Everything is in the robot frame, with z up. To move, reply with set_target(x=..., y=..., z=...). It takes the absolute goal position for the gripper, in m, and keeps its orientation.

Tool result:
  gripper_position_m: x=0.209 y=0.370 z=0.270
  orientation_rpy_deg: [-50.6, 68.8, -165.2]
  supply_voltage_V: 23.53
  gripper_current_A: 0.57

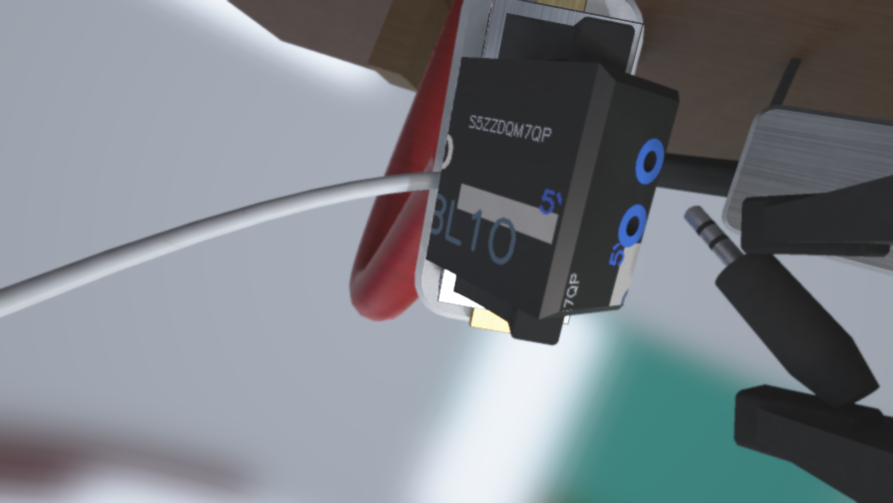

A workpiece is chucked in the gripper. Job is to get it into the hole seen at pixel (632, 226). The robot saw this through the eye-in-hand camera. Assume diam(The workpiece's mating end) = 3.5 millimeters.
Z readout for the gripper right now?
0.270
